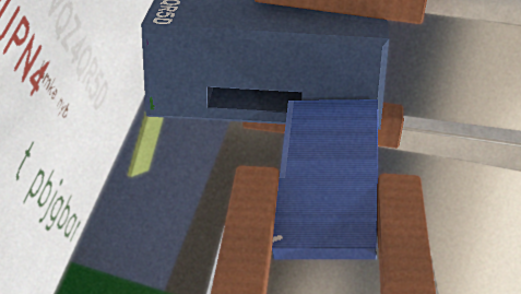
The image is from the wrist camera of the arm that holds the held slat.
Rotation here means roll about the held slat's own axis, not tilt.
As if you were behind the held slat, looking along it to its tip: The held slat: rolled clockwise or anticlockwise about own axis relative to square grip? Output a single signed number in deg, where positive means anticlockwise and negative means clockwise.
7

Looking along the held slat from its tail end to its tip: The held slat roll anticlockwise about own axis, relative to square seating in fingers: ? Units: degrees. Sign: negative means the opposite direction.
7
